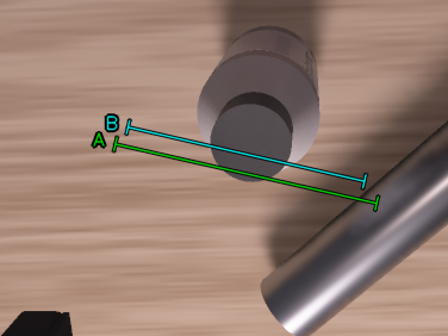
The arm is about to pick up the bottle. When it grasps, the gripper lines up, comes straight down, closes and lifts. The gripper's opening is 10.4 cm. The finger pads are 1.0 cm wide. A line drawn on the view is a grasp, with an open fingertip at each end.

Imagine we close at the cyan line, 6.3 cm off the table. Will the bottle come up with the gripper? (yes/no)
no
